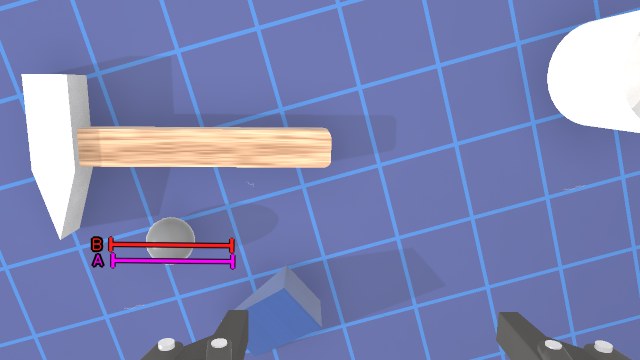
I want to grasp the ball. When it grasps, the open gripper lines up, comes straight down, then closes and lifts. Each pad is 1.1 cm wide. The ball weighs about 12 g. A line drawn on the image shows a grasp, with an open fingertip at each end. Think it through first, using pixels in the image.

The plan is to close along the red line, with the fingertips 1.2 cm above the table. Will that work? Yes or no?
Open fingertips: [110, 244] and [231, 245]
Way in: clear.
The fingers overlap it by 2.1 cm from their tips.
Width at the pads: 3.3 cm
Once gripped, the pads press on it head-on.
Weight: about 12 g
Center of mass: [170, 240], 0.5 cm horizontally from the middle of where it's gripped
The pads can hold that.
Answer: Yes
